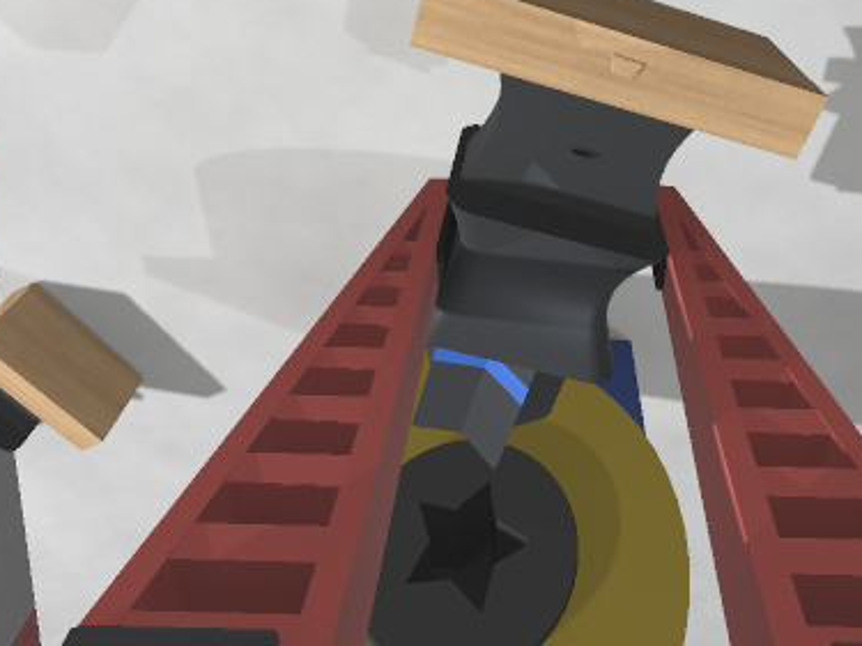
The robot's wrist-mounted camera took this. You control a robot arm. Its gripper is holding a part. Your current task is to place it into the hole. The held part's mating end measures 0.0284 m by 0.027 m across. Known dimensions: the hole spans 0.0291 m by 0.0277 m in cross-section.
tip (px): [477, 403]
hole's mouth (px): [466, 541]
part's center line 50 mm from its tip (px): [553, 199]
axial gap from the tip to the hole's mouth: 45.5 mm
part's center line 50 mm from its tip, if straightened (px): [474, 197]
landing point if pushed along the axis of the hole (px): [478, 539]
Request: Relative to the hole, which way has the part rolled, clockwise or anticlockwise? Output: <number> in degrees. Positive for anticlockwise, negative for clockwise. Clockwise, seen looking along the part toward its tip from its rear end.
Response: -1
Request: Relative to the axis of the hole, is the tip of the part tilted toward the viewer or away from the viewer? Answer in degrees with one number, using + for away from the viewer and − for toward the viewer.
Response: -2
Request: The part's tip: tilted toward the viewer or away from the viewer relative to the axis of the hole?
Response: toward
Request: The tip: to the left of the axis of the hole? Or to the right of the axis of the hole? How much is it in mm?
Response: right, 2.8 mm
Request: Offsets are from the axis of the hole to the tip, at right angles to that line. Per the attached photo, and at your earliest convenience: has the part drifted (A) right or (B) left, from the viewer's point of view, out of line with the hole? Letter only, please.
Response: A
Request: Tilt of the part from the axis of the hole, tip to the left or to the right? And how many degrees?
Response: left, 16°
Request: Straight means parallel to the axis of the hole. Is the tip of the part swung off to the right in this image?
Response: No.
